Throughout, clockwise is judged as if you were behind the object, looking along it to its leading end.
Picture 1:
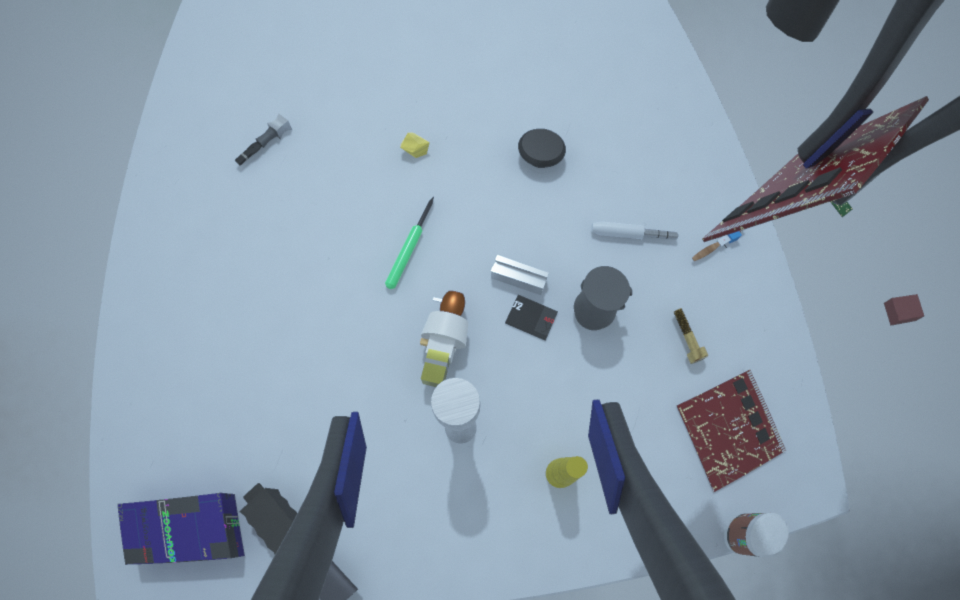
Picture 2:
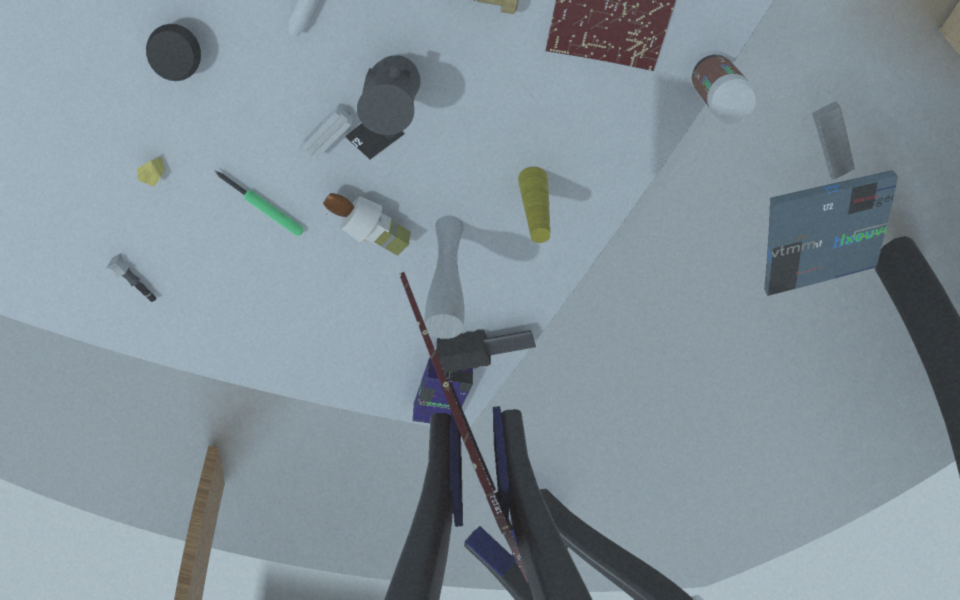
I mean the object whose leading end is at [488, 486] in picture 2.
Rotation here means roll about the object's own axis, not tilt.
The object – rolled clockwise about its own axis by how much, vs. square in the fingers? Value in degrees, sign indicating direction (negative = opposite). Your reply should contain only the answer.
-18
